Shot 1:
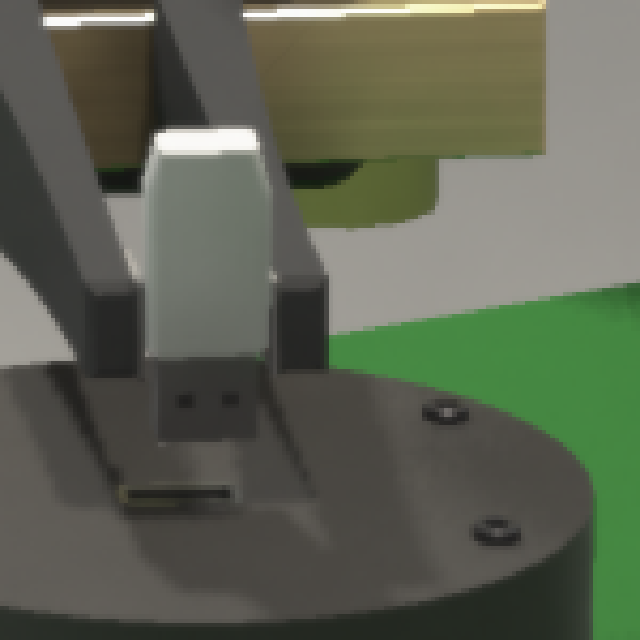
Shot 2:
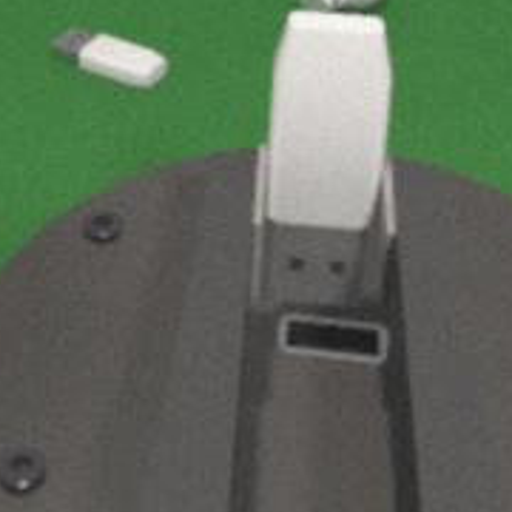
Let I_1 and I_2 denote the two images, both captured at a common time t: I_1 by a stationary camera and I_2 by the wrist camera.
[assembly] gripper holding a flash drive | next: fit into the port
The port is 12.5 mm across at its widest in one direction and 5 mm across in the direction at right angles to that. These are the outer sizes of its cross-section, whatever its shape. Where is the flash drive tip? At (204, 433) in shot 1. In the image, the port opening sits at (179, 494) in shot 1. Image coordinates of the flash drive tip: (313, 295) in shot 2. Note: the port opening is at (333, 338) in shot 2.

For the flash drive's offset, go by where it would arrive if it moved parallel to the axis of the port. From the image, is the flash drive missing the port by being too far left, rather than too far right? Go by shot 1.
No

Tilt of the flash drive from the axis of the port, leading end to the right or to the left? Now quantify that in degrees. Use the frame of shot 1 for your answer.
1° left

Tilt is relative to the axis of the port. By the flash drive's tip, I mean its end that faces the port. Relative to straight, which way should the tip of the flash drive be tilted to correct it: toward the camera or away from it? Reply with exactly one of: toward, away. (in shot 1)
toward

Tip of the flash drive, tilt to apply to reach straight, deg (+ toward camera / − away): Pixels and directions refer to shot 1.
11°

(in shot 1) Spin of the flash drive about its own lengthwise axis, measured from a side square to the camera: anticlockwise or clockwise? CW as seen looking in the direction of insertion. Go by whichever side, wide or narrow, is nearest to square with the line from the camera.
anticlockwise
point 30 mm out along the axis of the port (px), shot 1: (177, 249)
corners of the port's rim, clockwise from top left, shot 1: (125, 487), (230, 486), (234, 500), (127, 501)
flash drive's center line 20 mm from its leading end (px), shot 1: (205, 281)
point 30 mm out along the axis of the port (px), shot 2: (349, 156)
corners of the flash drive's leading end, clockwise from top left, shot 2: (268, 282), (358, 289), (359, 308), (266, 301)
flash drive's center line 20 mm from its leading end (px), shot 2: (325, 156)
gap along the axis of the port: 0.73 cm
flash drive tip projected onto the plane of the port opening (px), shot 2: (309, 336)
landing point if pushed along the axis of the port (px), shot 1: (205, 493)
